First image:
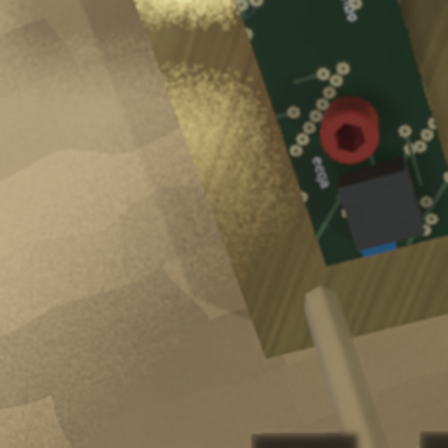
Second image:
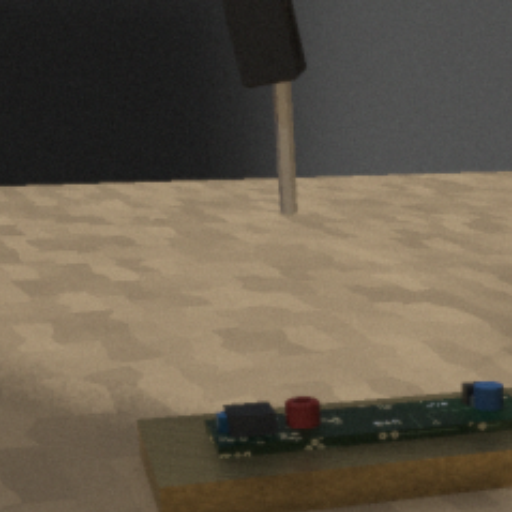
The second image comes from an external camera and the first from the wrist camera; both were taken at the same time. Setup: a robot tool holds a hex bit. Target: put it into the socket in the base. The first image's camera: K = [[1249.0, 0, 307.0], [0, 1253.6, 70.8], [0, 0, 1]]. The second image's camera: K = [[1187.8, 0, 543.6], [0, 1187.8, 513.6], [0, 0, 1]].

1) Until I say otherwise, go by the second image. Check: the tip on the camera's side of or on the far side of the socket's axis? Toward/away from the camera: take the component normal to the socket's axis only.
far side

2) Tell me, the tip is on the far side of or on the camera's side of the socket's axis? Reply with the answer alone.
far side

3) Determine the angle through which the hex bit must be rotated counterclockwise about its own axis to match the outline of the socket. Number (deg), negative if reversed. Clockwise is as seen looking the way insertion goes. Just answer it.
17

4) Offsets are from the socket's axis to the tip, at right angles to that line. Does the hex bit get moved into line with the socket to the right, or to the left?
right

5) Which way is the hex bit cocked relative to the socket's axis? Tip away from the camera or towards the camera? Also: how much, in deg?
11° away

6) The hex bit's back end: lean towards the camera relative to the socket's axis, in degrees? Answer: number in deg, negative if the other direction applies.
11
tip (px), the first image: (320, 300)
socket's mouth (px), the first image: (349, 137)
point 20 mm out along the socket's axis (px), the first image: (347, 203)
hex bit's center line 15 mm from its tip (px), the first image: (345, 381)
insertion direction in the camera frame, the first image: [0.04, -0.34, 0.94]
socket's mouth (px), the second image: (302, 400)
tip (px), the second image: (289, 213)
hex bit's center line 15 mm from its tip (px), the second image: (285, 142)
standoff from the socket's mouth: 40.7 mm
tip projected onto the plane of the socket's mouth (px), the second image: (298, 397)
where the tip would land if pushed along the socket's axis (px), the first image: (329, 145)

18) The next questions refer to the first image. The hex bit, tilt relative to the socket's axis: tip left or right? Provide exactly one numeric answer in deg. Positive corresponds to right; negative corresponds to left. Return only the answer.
-11

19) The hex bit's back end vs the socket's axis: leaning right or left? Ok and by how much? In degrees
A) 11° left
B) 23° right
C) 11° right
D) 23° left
C
